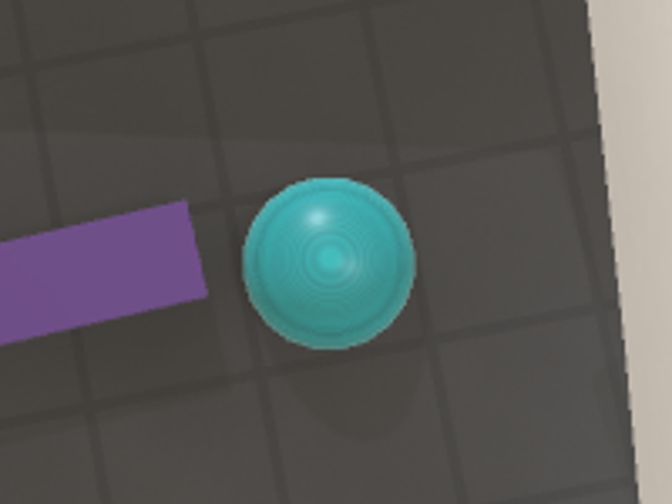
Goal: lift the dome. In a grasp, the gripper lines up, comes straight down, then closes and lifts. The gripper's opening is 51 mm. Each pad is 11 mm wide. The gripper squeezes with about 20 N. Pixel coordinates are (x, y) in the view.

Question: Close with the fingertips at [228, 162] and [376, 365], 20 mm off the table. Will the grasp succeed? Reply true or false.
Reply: false
